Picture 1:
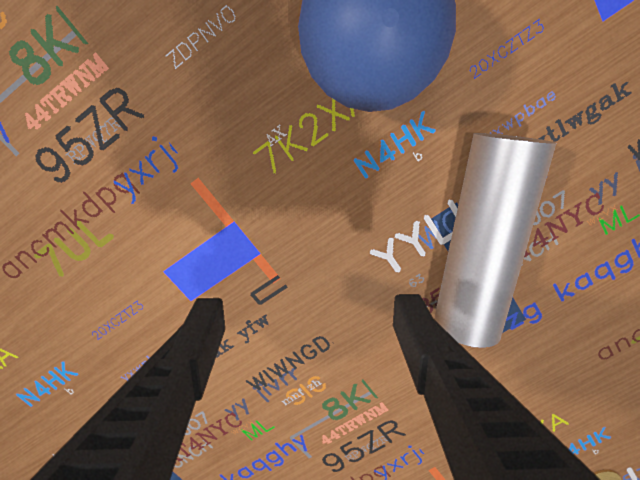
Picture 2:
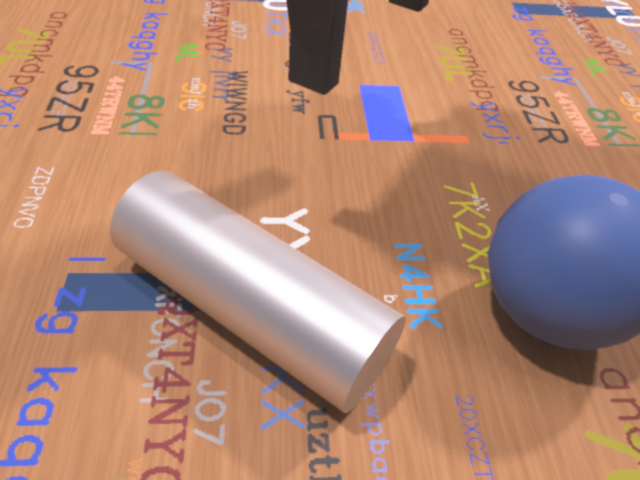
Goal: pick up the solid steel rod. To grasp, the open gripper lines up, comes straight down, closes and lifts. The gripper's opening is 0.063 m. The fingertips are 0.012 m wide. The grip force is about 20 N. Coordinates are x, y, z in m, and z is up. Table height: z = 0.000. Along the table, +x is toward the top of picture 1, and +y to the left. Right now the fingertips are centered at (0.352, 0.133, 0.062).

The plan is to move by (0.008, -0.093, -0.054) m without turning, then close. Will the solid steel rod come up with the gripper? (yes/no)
yes

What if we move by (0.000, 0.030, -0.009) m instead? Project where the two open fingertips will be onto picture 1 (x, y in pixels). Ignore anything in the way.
(151, 303) and (312, 300)

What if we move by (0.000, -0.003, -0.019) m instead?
(239, 290) and (390, 287)
